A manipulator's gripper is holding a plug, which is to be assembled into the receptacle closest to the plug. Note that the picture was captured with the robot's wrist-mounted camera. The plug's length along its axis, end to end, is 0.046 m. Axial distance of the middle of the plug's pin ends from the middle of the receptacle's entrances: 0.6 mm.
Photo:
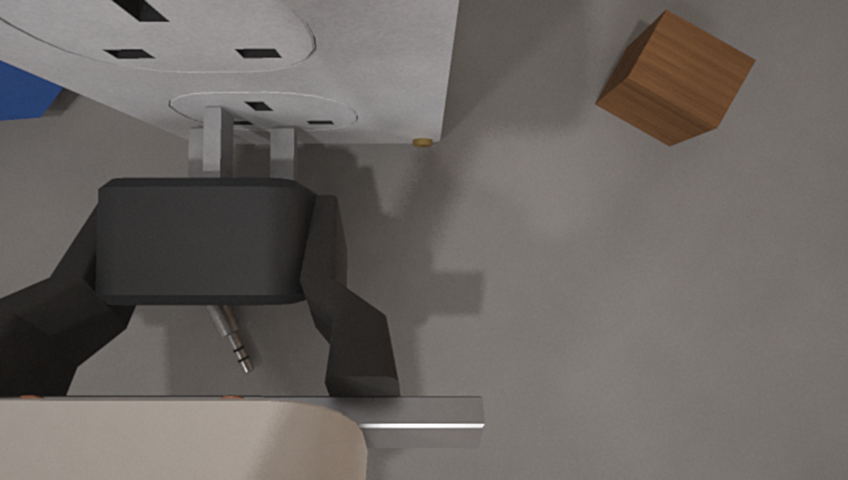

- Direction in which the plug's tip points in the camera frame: [0.00, -1.00, 0.04]
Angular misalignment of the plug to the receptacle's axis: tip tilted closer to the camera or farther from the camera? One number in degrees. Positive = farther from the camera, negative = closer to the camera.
2
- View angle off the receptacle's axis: 77°
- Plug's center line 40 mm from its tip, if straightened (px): [231, 275]
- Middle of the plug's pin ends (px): [231, 118]
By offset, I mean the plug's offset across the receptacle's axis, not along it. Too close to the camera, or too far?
Too far.
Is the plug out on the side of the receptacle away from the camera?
Yes
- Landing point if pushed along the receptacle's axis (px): [231, 116]
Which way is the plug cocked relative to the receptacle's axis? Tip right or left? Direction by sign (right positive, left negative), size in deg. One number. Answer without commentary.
1
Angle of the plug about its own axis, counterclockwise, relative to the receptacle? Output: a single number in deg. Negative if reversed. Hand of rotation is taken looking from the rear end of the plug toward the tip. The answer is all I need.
0
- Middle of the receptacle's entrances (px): [268, 114]
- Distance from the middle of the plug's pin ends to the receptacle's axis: 11 mm
